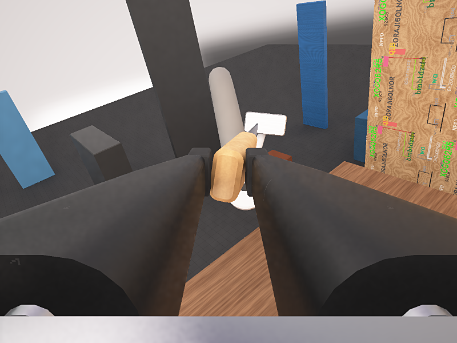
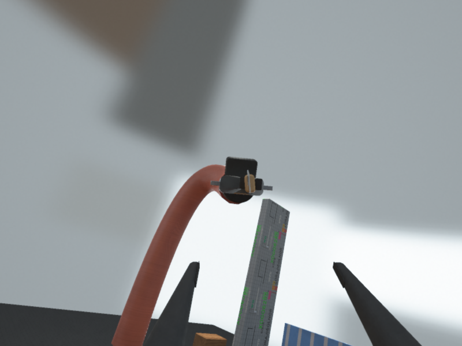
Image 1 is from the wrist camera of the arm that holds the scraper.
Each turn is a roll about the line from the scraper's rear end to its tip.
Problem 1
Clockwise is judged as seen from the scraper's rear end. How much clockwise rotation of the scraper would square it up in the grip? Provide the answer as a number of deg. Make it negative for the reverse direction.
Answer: -9
